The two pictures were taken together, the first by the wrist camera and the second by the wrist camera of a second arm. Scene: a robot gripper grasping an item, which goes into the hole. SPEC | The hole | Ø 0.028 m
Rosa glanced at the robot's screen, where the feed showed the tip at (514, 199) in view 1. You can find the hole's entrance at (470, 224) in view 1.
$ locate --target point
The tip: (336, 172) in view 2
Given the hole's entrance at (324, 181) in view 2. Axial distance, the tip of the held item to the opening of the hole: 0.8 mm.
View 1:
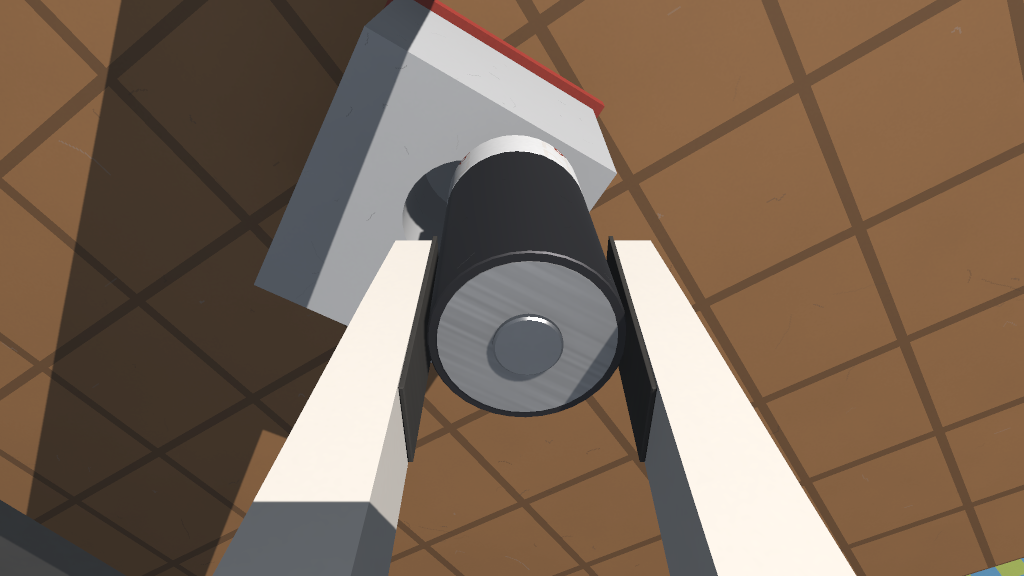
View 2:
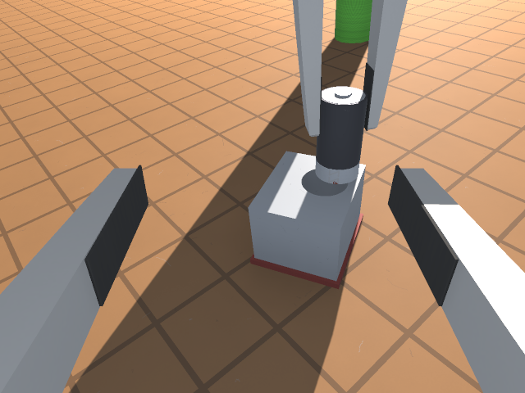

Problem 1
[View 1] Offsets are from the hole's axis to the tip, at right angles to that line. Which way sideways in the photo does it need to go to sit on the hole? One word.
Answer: left
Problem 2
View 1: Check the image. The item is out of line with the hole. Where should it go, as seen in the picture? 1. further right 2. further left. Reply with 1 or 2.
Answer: 2
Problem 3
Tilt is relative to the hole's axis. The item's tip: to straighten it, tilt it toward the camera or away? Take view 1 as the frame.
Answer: Toward, by 3°.
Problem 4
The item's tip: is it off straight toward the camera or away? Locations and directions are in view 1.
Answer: Away, by 3°.
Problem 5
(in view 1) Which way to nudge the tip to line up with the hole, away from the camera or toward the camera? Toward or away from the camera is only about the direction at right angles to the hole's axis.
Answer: away
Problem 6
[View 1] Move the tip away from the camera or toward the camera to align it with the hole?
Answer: away
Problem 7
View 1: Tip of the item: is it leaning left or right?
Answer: Left.
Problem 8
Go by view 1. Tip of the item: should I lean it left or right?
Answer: Right.
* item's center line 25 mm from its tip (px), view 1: (519, 255)
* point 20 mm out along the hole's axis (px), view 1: (464, 275)
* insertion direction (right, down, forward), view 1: [0.00, -0.54, 0.84]
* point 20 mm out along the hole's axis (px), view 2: (325, 153)
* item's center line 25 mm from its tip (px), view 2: (339, 136)
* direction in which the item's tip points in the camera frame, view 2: [0.05, 0.80, 0.60]
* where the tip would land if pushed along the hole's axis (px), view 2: (336, 173)
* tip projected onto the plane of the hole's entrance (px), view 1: (514, 197)
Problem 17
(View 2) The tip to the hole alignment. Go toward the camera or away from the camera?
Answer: toward
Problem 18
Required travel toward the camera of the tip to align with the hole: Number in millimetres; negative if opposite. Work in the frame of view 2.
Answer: 8
